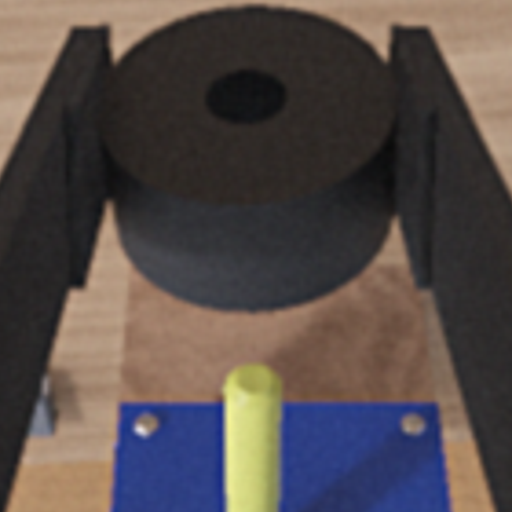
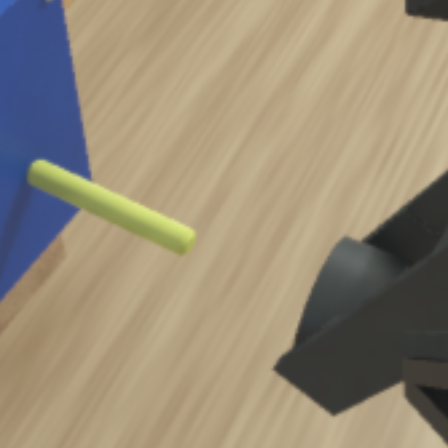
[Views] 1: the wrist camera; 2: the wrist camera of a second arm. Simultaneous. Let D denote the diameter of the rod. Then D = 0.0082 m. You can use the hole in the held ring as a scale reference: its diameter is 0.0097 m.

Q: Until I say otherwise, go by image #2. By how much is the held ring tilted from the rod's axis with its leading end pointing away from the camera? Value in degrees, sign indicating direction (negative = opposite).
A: -2

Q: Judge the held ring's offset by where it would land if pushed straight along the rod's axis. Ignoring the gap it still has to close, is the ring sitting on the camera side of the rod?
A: Yes

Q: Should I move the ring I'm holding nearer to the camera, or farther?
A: I should move it farther.

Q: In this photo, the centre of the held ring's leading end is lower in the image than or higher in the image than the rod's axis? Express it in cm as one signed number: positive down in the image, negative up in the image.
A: -0.19

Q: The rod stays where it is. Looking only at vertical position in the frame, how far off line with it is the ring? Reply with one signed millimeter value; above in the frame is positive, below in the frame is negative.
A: +1.9 mm

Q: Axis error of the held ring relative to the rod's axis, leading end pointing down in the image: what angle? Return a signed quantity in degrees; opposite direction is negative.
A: +3

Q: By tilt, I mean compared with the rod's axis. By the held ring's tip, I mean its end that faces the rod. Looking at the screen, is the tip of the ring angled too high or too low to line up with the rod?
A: Too low
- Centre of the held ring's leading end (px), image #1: (254, 204)
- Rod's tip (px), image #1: (253, 380)
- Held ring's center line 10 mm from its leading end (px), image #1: (250, 147)
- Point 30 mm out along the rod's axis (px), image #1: (253, 239)
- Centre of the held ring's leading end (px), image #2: (320, 297)
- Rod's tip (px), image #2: (190, 244)
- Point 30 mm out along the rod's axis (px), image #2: (285, 289)
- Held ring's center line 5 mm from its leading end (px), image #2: (337, 304)
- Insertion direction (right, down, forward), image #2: [-0.86, -0.42, 0.28]
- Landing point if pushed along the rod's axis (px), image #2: (190, 237)
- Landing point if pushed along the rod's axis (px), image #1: (253, 399)
